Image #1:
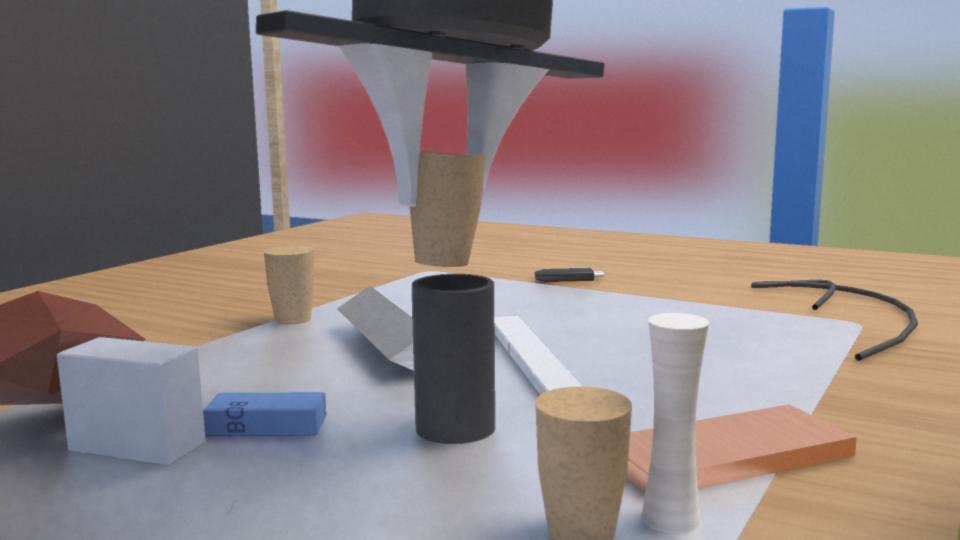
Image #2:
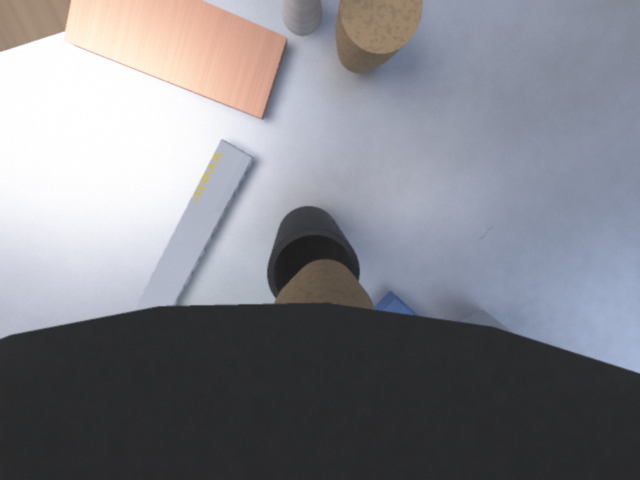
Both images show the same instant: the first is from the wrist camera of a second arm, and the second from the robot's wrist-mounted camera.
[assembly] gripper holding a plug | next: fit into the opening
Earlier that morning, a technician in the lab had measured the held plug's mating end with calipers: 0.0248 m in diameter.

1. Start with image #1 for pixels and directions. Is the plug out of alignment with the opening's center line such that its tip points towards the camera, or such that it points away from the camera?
Towards

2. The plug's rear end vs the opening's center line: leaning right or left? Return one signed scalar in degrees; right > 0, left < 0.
5

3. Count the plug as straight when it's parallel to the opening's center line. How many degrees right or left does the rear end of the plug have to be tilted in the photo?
5° left.

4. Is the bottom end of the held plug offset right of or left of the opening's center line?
Left
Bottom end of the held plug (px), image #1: (441, 262)
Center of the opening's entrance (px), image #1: (452, 282)
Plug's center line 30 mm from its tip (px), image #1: (446, 177)
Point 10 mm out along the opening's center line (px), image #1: (452, 254)
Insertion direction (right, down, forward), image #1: [0.01, 0.98, 0.21]
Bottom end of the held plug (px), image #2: (325, 289)
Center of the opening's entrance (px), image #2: (313, 274)
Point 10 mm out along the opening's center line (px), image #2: (315, 285)
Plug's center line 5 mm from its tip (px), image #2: (324, 296)
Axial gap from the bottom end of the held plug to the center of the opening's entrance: 7 mm
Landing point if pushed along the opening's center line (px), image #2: (323, 281)
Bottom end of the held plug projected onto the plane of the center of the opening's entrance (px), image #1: (442, 282)

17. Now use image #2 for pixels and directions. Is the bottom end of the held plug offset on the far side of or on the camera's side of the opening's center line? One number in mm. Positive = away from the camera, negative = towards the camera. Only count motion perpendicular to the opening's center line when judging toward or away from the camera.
3

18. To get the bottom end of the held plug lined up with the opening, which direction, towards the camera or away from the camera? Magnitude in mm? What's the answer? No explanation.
Towards, 3 mm
